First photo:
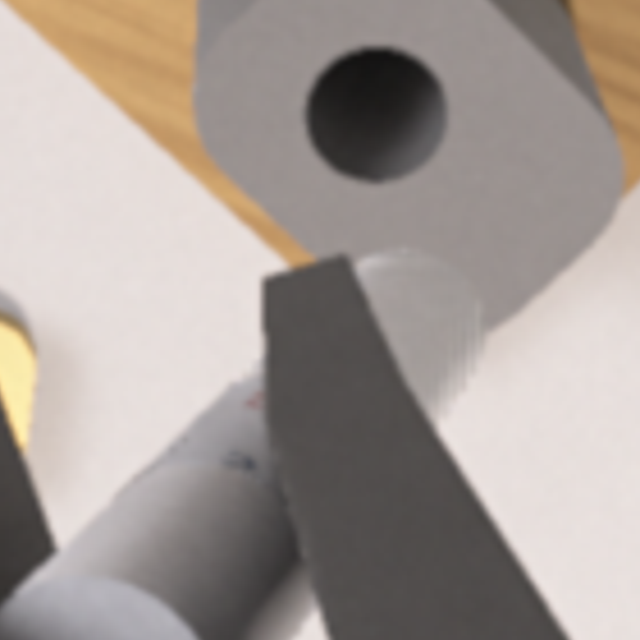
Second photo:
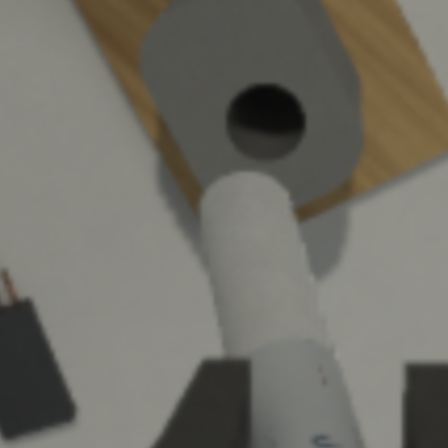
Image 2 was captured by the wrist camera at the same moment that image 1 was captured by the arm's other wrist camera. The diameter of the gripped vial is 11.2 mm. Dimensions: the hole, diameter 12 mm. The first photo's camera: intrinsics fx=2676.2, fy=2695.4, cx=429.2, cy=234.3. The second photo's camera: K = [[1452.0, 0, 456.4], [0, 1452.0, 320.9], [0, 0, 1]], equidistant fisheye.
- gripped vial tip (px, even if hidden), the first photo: (407, 328)
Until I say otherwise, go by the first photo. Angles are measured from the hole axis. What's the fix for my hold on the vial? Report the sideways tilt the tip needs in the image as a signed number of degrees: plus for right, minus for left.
-13°
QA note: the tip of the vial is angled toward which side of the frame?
Right
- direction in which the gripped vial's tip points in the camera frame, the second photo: [-0.24, -0.57, 0.79]
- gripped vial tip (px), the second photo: (243, 208)
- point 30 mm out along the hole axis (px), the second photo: (251, 177)
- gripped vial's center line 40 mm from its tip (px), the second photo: (295, 416)
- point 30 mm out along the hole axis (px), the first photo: (396, 250)
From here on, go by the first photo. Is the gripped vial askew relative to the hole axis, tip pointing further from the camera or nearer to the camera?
further
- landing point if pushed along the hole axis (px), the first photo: (376, 115)
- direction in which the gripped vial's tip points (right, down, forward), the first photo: [0.18, -0.19, 0.96]
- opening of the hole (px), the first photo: (376, 115)
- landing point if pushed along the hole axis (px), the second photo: (265, 122)
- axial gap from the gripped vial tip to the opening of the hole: 44.1 mm
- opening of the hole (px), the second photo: (265, 122)
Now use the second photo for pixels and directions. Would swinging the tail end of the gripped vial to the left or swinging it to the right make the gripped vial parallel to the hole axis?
left
